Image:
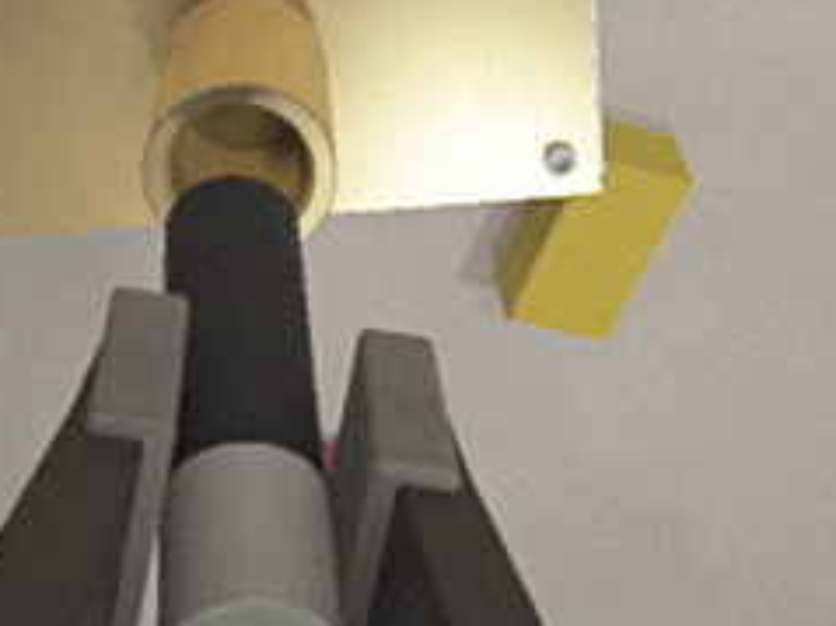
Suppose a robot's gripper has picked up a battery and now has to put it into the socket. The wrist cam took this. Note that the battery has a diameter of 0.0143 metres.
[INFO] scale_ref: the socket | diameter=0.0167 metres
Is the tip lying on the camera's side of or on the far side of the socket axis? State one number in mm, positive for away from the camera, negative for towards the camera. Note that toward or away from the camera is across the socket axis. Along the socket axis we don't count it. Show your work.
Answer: Tip at (231,227), socket at (239,175)
Gap along the axis ≈ 19.4 mm
Pushed straight in, it lands at (236,149)
Its miss has a component of 25.2 px towards the camera
Scale that way ≈ 7.86 px/mm
Offset = 25.2 / 7.86 = 3.2 mm
Answer: -3.2

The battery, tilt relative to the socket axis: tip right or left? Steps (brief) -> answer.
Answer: Tip at (231,227)
30 mm back along its center line: (241,456)
If it were straight, that would be at (222,393)
The difference has a component of 22.8 px right
At about 11.57 px/mm, that's 22.8 / 11.57 = 2.0 mm
Its tail end leans asin(2.0 / 30) = 4° that way, so its tip points left
Answer: left

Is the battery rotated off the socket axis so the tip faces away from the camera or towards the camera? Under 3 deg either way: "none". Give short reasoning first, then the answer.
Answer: Tip at (231,227)
30 mm back along its center line: (241,456)
If it were straight, that would be at (222,393)
The difference has a component of 67.0 px away from the camera
At about 10.32 px/mm, that's 67.0 / 10.32 = 6.5 mm
Its tail end leans asin(6.5 / 30) = 13° that way, so its tip points towards the camera
Answer: towards
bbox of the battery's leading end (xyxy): [164, 172, 299, 280]
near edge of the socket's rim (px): (242,109)
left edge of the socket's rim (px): (169,171)
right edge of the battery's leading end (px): (299,228)
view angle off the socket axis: 25 deg
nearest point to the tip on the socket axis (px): (235,255)
